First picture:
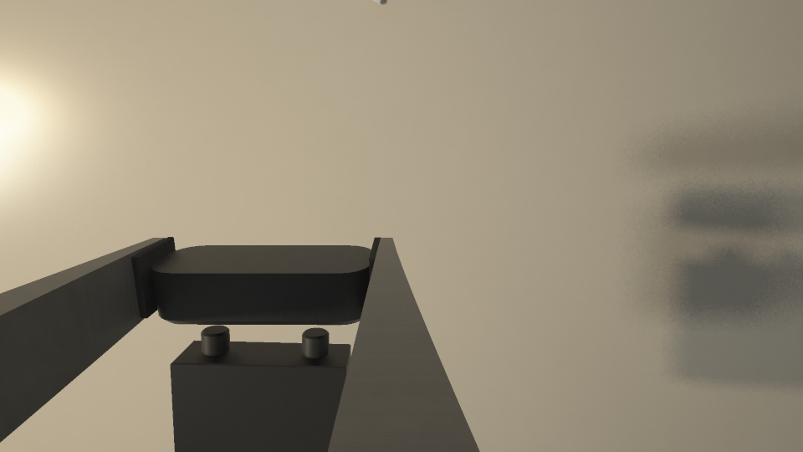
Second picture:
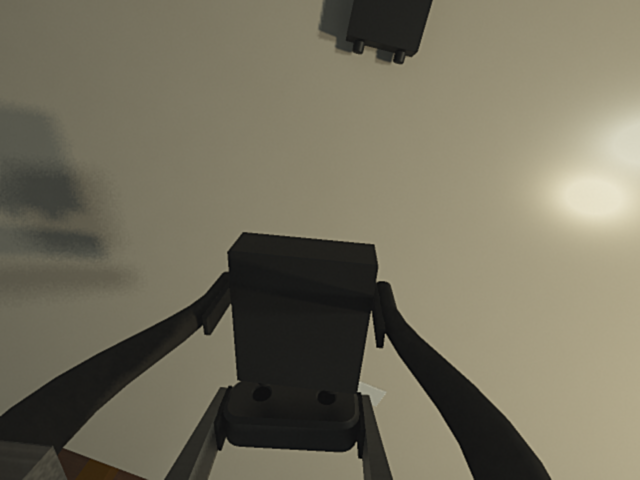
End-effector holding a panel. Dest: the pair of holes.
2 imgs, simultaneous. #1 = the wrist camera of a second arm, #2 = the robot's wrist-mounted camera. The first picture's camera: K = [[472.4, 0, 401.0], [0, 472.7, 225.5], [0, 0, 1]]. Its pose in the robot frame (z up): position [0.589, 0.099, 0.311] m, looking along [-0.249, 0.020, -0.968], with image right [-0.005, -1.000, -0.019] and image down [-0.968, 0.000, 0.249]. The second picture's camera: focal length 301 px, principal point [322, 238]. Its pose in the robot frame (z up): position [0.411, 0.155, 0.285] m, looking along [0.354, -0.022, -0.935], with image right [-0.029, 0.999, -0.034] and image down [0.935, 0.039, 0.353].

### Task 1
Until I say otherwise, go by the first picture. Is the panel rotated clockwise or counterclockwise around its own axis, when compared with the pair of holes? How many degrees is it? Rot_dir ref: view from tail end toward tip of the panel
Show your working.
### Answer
Across its tip, its midline runs from [202, 329] to [328, 332]
Matched to the pair of holes, that would run from [203, 328] to [328, 333]
So it's rolled about 2° clockwise
So: 2 degrees clockwise
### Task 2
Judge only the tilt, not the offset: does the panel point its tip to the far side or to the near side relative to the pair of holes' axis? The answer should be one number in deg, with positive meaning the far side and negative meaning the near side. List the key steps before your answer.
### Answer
Tip at [265, 330]
30 mm back along its center line: [266, 420]
If it were straight, that would be at [273, 415]
The difference has a component of 4.2 px to the near side
At about 1.94 px/mm, that's 4.2 / 1.94 = 2.2 mm
Its tail end leans asin(2.2 / 30) = 4° that way, so its tip points to the far side
So: 4
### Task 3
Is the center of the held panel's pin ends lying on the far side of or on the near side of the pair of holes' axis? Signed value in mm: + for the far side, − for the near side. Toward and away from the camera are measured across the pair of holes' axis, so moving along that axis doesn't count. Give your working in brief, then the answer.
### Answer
The first picture: tip at [265, 330], pair of holes at [272, 305]
The second picture: tip at [298, 383], pair of holes at [294, 394]
Let g be the gap along the axis, d the offset away from the first picture's camera, and s the offset to the right in the first picture
s ≈ -2.6 mm
In the first picture it looks 7.4 mm out along the axis: 0.92 g - 0.4 d = 7.4
In the second picture it looks 4.4 mm out along the axis: 0.68 g + 0.67 d + 0.32 s = 4.4
Solving: g = 7.9 mm, d = -0.2 mm
So: -0.2
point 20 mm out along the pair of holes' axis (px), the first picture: [277, 363]
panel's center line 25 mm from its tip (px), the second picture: [300, 342]
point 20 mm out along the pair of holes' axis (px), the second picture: [293, 360]
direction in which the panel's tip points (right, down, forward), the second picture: [-0.07, 0.90, 0.43]
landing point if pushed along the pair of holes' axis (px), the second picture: [298, 396]
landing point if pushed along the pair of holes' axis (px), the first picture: [263, 306]
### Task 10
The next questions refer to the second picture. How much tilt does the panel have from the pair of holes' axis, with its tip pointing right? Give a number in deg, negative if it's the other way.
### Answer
-2
